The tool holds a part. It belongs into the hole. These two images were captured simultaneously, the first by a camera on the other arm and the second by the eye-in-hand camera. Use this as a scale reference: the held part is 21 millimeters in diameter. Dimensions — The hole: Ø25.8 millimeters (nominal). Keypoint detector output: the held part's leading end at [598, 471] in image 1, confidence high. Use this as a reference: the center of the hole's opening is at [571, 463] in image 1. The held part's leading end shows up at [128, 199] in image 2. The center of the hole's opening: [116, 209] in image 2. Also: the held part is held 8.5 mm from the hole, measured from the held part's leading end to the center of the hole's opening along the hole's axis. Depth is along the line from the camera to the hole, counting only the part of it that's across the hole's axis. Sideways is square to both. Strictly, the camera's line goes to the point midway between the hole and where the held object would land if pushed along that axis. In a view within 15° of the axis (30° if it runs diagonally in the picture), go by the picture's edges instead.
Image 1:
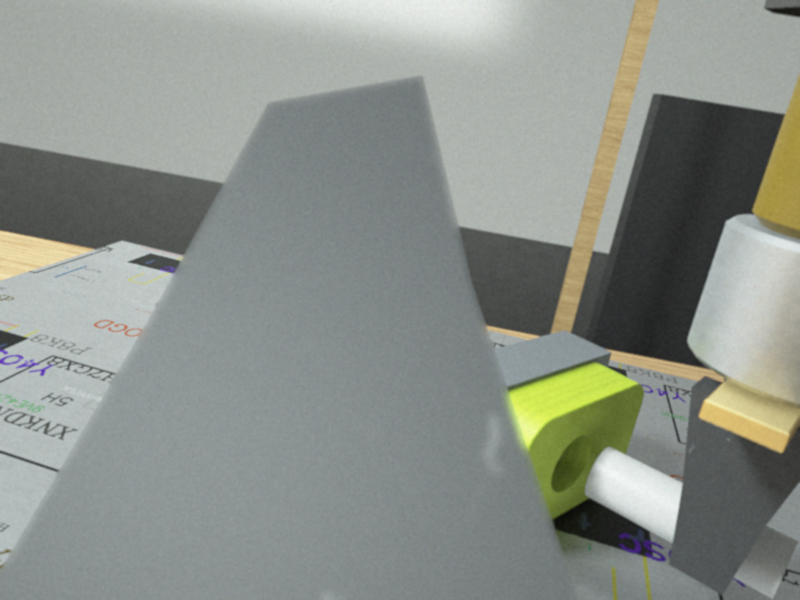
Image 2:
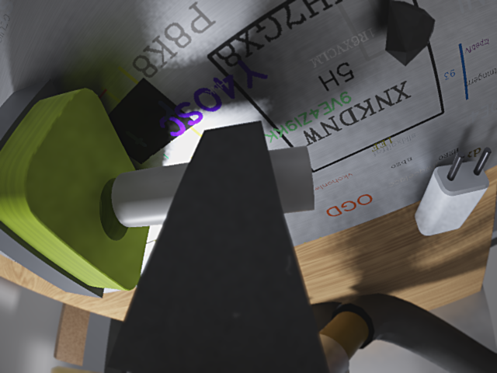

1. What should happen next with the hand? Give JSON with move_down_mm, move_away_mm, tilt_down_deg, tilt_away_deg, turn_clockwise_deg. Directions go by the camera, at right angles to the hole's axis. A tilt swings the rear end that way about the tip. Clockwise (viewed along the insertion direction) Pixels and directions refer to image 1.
{"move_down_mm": 3.1, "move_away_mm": -5.3, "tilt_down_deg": 4, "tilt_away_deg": -6, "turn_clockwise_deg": 0}
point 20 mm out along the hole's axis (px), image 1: [616, 492]
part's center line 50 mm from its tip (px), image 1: [731, 541]
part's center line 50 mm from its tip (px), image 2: [257, 184]
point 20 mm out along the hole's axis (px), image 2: [160, 208]
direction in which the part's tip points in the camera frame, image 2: [-0.98, 0.12, 0.16]
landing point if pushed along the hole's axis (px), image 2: [110, 200]
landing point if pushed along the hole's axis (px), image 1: [580, 460]
